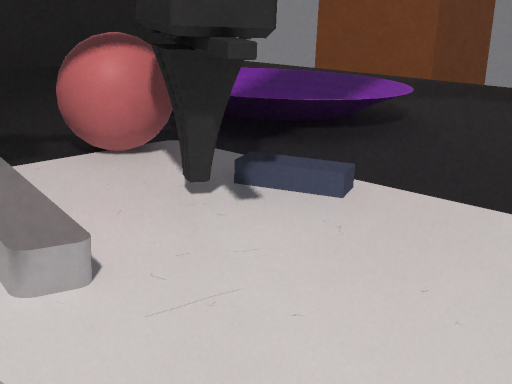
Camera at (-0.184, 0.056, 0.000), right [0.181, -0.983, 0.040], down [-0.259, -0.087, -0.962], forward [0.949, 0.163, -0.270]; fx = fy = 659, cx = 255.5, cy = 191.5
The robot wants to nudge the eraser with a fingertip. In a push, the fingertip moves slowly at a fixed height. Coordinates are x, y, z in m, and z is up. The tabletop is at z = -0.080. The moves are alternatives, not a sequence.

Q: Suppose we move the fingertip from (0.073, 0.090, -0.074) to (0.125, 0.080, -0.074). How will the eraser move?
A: It slides, and turns counterclockwise by about 55° (seen from above).

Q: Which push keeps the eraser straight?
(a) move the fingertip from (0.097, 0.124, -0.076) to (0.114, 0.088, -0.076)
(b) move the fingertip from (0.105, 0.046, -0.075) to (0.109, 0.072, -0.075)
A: (b)

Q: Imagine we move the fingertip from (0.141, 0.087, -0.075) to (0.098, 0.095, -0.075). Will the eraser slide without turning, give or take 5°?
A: No.

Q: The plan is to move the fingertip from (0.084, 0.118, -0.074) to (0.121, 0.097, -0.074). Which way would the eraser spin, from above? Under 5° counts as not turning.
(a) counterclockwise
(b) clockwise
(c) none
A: b

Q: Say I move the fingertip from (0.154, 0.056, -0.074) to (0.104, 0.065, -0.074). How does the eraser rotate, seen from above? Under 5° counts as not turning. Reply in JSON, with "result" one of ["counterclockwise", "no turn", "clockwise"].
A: {"result": "clockwise"}

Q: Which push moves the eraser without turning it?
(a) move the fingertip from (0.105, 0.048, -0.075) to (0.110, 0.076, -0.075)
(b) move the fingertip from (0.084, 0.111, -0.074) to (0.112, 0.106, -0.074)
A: (a)

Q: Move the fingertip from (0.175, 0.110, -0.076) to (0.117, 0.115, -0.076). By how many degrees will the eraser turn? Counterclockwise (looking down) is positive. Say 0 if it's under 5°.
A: 28

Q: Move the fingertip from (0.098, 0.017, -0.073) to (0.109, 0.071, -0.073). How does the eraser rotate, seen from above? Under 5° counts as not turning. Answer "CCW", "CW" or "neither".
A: neither

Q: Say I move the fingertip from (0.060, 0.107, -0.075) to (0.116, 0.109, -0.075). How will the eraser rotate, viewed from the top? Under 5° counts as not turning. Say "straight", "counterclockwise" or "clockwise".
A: clockwise

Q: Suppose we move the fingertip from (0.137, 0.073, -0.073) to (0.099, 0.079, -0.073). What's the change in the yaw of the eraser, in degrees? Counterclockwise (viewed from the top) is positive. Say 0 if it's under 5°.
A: -49
